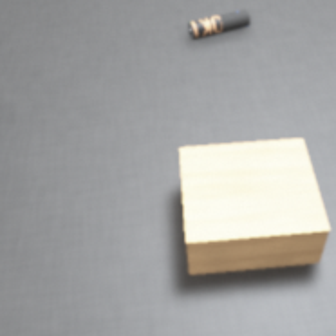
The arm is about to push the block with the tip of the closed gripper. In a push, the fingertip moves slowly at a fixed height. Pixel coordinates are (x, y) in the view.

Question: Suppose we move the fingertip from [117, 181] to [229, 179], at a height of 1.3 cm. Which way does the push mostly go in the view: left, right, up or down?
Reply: right

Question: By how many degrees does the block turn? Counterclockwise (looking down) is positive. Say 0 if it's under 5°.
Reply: -30
